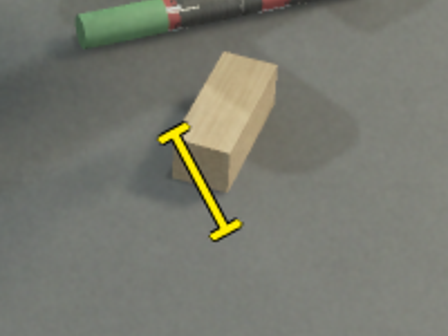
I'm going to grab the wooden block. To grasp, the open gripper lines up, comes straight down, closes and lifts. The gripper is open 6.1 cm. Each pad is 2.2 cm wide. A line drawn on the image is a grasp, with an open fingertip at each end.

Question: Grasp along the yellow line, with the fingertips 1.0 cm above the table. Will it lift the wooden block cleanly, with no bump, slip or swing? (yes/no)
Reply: no
